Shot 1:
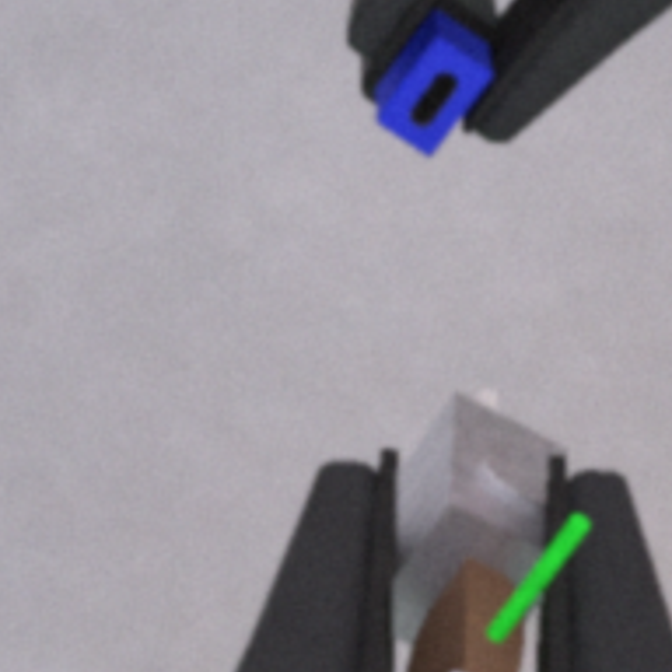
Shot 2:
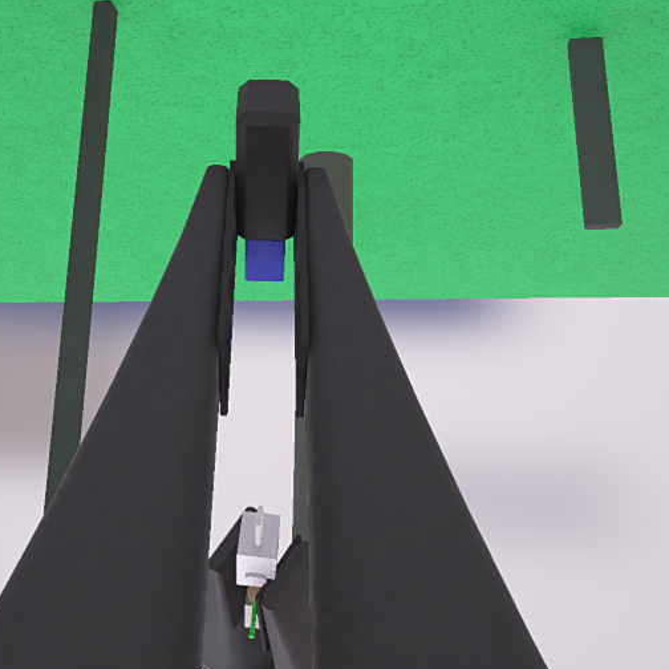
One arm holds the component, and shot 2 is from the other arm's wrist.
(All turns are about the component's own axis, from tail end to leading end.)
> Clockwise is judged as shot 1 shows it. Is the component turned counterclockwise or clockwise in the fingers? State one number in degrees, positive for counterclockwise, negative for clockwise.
-29

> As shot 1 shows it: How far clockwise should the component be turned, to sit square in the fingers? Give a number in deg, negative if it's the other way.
-29
